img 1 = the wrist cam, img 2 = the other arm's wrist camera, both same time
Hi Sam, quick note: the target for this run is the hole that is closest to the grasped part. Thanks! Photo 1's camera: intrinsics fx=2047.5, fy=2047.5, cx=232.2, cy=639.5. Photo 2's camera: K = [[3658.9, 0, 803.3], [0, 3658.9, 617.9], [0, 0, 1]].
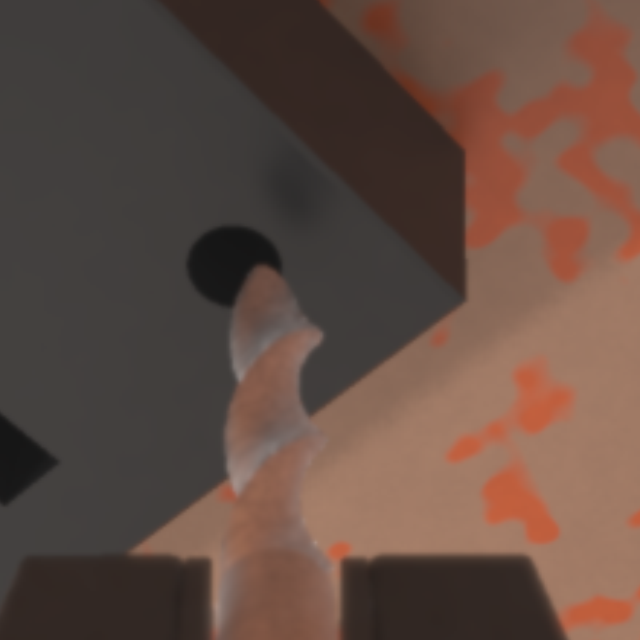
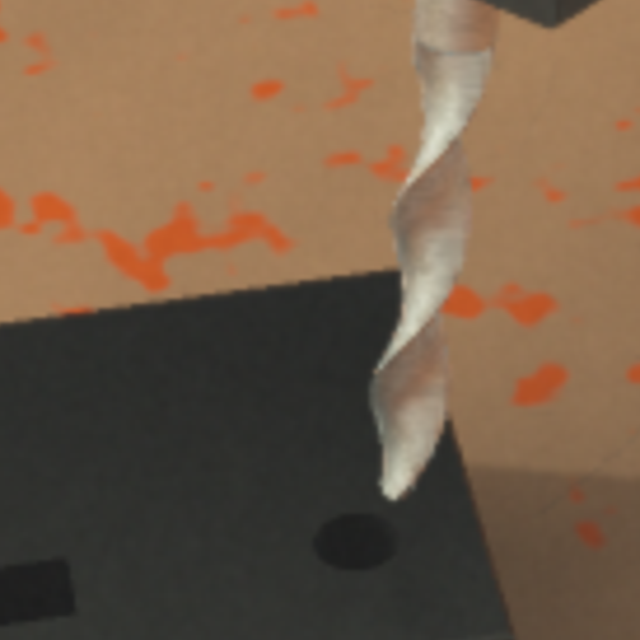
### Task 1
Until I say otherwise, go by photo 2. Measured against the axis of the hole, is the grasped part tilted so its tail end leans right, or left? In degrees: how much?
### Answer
Right, 9°

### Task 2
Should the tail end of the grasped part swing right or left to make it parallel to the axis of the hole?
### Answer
Left

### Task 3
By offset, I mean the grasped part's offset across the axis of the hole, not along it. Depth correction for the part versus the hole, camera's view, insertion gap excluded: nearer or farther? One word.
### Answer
farther

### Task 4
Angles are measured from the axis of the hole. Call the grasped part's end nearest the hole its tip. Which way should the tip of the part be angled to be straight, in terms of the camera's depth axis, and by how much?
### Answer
Away from the camera, 6°

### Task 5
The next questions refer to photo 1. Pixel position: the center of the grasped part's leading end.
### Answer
(276, 304)

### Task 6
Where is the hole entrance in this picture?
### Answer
(234, 267)

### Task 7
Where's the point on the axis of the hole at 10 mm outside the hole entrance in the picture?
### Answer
(219, 365)

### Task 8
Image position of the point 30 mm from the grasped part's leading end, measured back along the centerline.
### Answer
(276, 577)

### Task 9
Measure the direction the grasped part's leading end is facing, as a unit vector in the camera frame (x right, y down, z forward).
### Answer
[0.02, -0.53, 0.85]

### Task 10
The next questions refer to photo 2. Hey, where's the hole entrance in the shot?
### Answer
(356, 541)

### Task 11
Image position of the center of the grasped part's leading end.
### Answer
(399, 477)

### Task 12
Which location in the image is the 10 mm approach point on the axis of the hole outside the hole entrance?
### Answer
(347, 423)

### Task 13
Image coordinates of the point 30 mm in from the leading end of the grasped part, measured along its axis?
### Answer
(451, 59)

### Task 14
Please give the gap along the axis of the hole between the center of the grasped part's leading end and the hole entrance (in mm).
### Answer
5.8 mm

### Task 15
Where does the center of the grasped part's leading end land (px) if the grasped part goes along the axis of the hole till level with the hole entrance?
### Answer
(404, 544)

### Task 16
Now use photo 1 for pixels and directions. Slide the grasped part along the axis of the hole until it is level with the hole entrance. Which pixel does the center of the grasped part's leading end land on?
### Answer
(282, 249)
